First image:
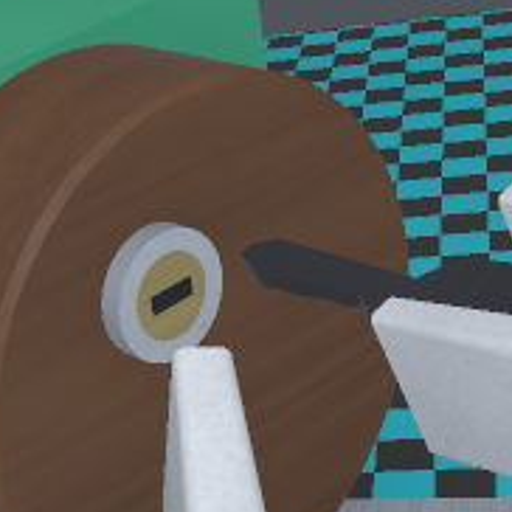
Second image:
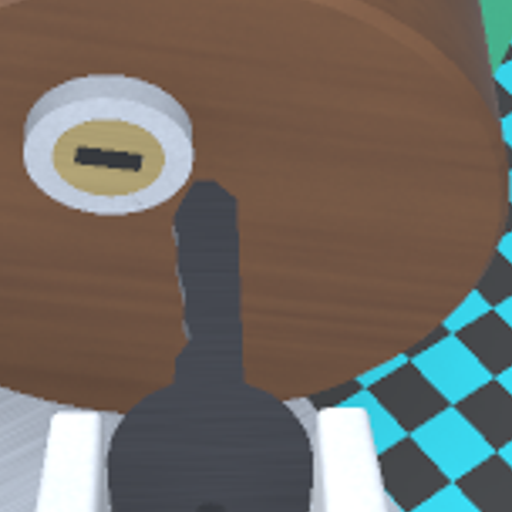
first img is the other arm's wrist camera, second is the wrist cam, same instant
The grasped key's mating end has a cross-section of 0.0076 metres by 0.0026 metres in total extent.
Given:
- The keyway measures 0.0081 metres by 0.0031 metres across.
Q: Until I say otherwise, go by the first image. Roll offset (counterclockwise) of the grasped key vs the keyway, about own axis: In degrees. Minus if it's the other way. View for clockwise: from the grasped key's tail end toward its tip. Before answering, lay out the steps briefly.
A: Across its tip, its midline runs from [243, 260] to [254, 251]
Matched to the keyway, that would run from [243, 258] to [254, 252]
So it's rolled about 12° counterclockwise
=> 12
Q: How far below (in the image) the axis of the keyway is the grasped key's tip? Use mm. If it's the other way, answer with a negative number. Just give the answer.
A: -9.0
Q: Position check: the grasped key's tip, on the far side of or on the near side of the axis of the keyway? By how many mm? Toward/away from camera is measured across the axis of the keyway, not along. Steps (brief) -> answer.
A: The first image: tip at [248, 255], keyway at [171, 296]
The second image: tip at [204, 187], keyway at [108, 158]
Let g be the gap along the axis, d the offset away from the first image's camera, and s the offset downward in the first image
s ≈ -9.0 mm
In the first image it looks 8.6 mm out along the axis: 0.71 g + 0.7 d + 0.02 s = 8.6
In the second image it looks 11.4 mm across the axis (right is positive): 0.71 d - 0.7 s = 11.4
Solving: g = 5.3 mm, d = 7.2 mm
=> Far side, 7.2 mm
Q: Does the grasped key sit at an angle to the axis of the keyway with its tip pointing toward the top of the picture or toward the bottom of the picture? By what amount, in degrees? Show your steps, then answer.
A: Tip at [248, 255]
20 mm back along its center line: [352, 287]
If it were straight, that would be at [352, 287]
The difference has a component of 0.0 px toward the top of the picture
At about 7.34 px/mm, that's 0.0 / 7.34 = 0.0 mm
Its tail end leans asin(0.0 / 20) = 0° that way
=> 0 deg
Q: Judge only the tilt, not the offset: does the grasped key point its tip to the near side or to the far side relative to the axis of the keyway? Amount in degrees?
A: 0 deg
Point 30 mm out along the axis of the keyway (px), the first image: [325, 349]
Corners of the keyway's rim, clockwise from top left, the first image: [149, 298], [190, 275], [193, 294], [153, 317]
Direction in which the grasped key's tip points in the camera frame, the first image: [-0.63, -0.24, 0.74]
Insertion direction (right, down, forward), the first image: [-0.63, -0.24, 0.74]
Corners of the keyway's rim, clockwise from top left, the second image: [76, 145], [143, 154], [139, 171], [73, 163]
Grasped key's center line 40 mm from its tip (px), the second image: [210, 480]
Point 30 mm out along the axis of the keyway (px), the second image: [102, 363]
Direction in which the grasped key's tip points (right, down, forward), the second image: [-0.02, -0.83, 0.56]
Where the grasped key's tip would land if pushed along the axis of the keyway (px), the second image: [203, 154]
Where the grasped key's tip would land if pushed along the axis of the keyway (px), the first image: [223, 247]
